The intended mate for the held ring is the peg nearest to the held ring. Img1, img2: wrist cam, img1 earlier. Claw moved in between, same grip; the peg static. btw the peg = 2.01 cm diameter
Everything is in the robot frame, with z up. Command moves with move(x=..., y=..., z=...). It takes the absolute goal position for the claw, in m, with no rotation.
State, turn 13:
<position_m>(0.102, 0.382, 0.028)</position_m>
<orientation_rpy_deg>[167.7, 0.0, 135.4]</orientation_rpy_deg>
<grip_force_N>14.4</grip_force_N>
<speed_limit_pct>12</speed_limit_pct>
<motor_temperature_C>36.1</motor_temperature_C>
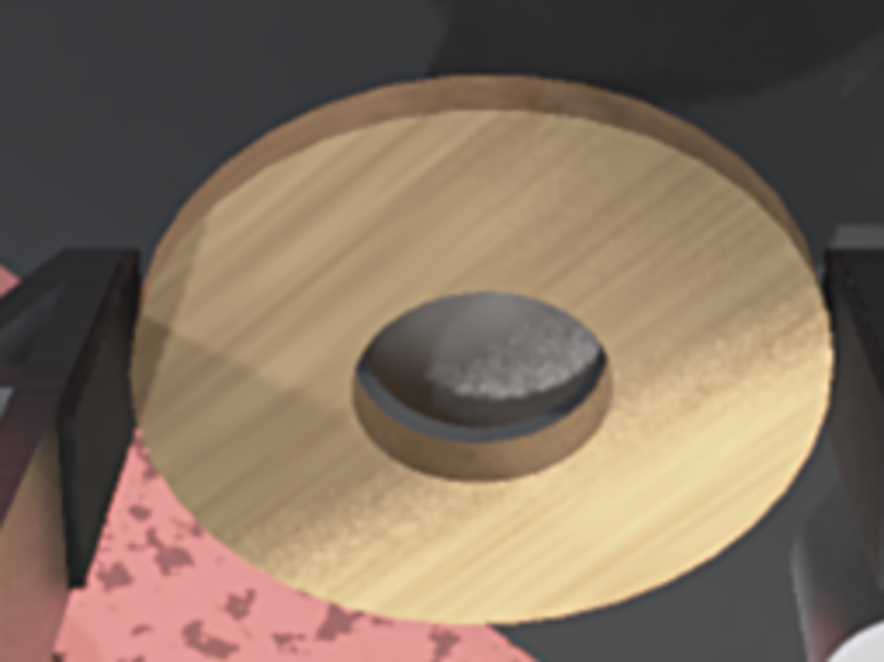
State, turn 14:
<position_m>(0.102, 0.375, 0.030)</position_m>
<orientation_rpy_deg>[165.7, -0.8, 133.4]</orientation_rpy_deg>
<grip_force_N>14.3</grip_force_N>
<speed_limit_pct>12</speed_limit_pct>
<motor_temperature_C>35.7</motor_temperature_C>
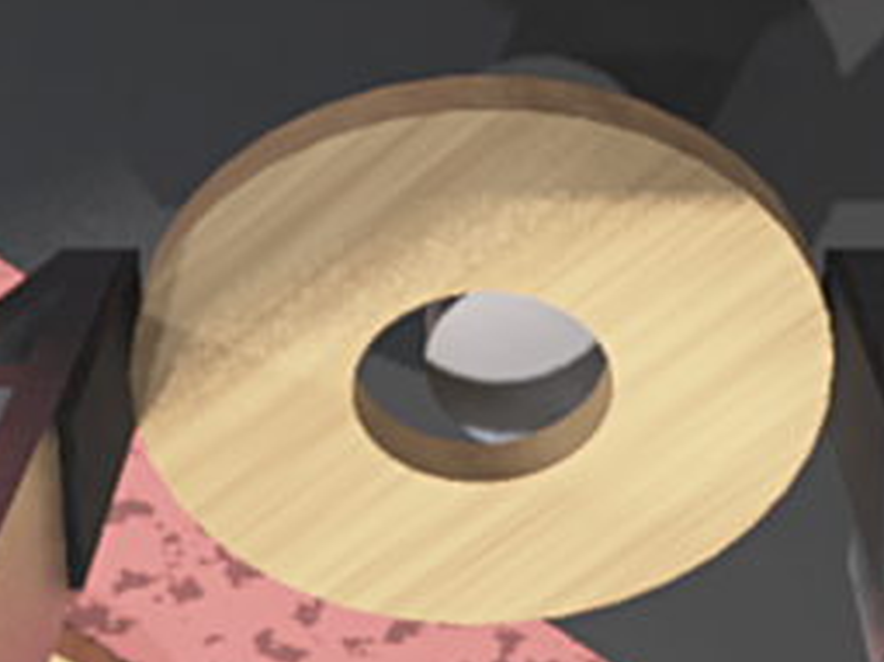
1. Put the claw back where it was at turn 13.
move(x=0.102, y=0.382, z=0.028)

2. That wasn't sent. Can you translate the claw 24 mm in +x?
move(x=0.126, y=0.375, z=0.030)
